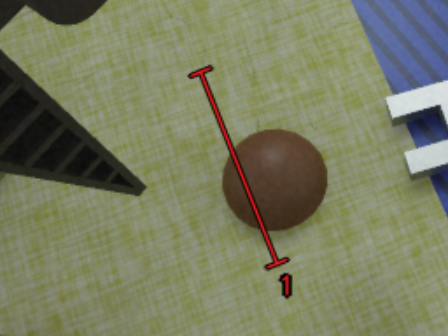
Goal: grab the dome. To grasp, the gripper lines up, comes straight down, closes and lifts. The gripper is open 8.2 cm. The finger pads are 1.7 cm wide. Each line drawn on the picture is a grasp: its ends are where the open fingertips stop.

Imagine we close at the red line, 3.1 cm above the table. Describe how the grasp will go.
The fingers miss it, and close on air.
